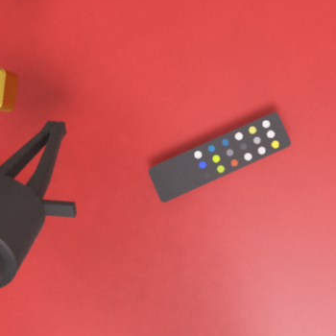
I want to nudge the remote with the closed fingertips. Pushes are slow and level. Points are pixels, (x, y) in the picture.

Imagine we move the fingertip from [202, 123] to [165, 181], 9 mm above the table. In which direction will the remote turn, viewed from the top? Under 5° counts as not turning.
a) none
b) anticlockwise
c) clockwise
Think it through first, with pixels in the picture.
In the picture, it goes mostly down.
The center of mass is at [220, 156].
The push's line passes left of the center of mass.
Pushing down, left of the center of mass, turns it counterclockwise.
Answer: b
